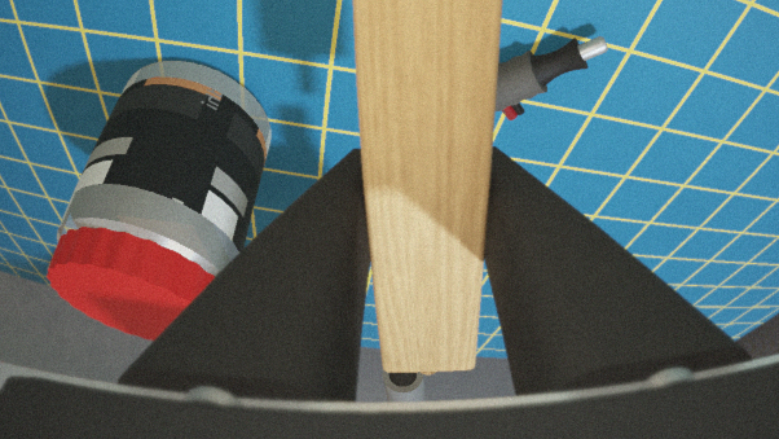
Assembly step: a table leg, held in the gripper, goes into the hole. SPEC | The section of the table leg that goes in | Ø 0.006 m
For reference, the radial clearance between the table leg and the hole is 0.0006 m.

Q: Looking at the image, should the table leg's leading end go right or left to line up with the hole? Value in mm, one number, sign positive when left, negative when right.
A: 6.6
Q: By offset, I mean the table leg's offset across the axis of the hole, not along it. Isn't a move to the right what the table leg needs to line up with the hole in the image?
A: No
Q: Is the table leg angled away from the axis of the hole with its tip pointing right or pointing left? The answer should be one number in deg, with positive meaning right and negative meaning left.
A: -1
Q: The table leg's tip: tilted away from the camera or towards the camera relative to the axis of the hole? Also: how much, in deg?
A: 0°
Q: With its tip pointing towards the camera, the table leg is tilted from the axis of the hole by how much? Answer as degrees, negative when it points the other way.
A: 0
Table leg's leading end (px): (428, 364)
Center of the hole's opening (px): (402, 374)
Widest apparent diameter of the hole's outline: 28 px
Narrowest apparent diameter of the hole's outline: 24 px
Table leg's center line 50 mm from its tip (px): (426, 240)
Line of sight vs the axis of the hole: 25°
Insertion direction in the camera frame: [-0.04, 0.76, 0.65]
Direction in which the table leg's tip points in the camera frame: [-0.05, 0.76, 0.65]
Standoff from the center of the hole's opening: 5.7 mm
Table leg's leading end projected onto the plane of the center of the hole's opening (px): (428, 374)
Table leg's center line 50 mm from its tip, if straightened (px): (423, 240)
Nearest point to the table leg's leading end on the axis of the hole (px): (401, 365)
